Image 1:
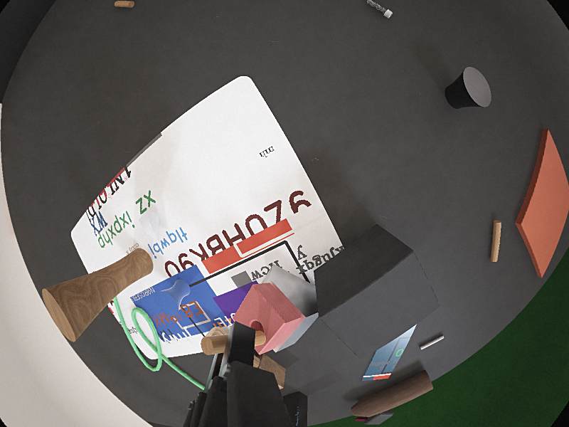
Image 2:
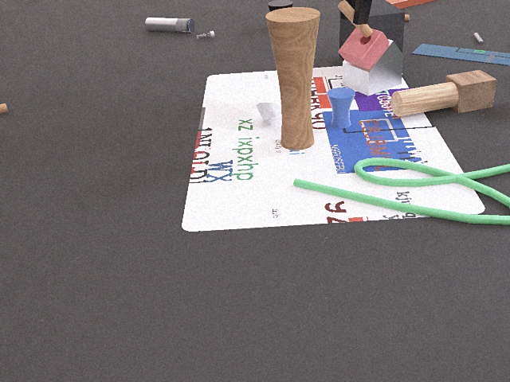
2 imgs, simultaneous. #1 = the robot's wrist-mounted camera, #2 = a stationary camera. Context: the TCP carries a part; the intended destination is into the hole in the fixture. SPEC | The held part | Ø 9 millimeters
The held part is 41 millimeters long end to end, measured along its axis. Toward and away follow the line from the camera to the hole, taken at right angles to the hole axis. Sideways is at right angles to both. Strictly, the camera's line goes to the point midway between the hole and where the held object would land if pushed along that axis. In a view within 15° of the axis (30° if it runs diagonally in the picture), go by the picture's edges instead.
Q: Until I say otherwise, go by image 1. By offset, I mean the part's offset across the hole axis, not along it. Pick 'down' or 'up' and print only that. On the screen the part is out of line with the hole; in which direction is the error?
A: down
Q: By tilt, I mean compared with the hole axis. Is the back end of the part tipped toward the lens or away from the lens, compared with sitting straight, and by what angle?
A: Toward the lens, 10°
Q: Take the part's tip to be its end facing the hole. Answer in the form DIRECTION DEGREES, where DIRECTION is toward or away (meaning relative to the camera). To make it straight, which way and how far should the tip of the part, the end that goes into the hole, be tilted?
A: toward 10
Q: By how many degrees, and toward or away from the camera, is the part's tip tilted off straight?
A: 10 degrees, away from the camera.
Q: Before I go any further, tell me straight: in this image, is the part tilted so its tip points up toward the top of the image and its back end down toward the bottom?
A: No
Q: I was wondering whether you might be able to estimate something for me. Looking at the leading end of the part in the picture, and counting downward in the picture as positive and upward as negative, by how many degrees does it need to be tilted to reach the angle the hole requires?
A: -5°
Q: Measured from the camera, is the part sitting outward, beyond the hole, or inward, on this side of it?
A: Inward
